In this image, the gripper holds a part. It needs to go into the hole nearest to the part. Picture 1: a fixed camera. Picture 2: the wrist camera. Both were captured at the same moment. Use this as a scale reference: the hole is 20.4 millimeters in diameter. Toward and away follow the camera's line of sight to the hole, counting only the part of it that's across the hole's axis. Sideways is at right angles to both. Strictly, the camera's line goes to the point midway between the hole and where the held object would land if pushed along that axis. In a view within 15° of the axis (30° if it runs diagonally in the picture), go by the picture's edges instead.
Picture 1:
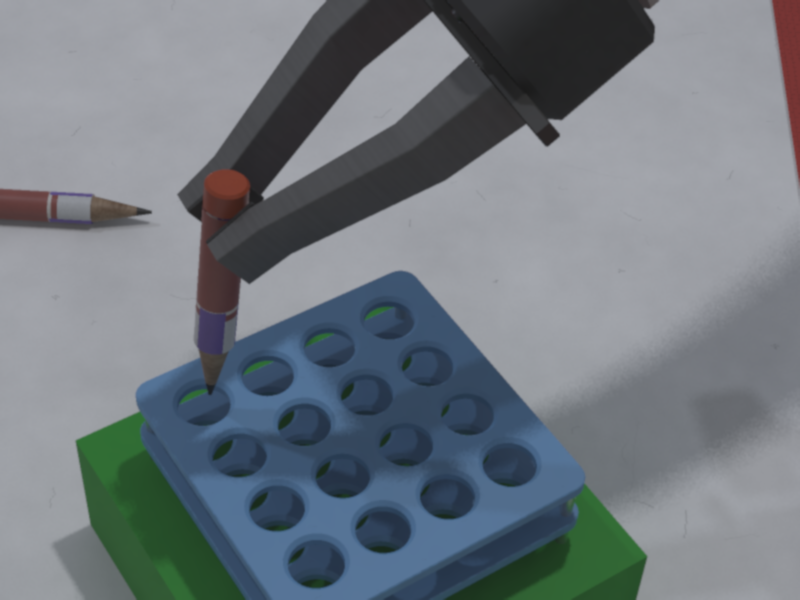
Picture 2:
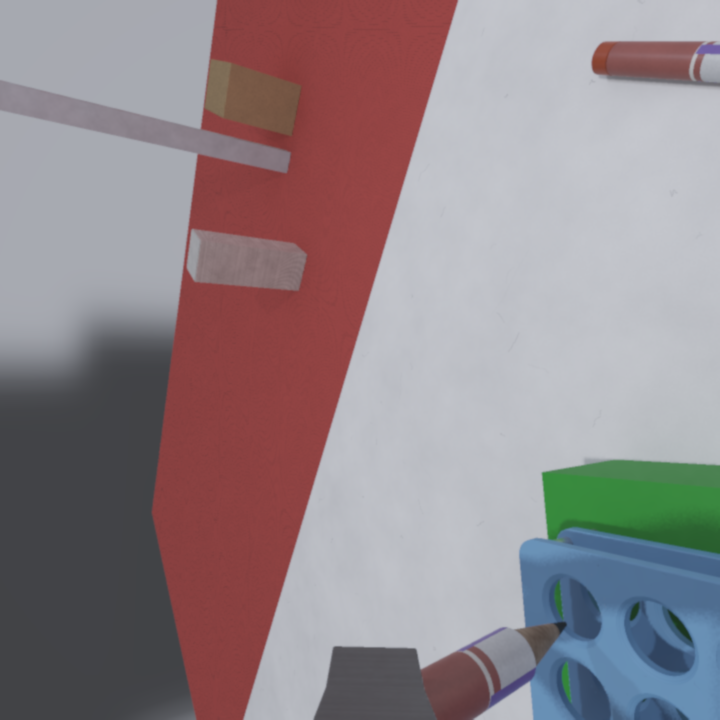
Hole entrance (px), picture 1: (203, 402)
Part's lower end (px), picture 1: (210, 393)
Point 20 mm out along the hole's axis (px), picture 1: (200, 368)
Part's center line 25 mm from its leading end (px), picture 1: (213, 348)
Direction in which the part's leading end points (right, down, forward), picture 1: [-0.13, 0.71, 0.69]
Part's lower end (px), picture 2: (564, 623)
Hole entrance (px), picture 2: (571, 610)
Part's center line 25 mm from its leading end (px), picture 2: (521, 649)
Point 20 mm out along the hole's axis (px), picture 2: (532, 626)
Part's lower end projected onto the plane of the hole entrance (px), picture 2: (576, 618)
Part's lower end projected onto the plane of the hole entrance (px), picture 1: (210, 404)

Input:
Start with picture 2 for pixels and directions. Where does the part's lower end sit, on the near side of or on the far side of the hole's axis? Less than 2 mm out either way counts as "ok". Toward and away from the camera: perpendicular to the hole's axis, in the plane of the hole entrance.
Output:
ok

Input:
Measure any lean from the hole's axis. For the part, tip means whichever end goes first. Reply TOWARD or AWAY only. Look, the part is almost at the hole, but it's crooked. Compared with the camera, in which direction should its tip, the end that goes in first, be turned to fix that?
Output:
TOWARD

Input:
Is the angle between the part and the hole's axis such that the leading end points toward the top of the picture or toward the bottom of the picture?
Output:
Up

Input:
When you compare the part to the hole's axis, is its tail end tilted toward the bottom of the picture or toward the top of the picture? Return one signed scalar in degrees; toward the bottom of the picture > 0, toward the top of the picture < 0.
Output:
+4

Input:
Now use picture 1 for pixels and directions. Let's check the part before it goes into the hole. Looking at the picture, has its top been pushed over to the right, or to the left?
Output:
Right

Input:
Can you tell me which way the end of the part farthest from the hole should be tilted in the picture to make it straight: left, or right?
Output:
Left

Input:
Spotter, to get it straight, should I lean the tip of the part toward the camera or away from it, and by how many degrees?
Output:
Away from the camera, 3°

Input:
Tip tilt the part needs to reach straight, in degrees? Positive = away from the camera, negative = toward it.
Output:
+3°
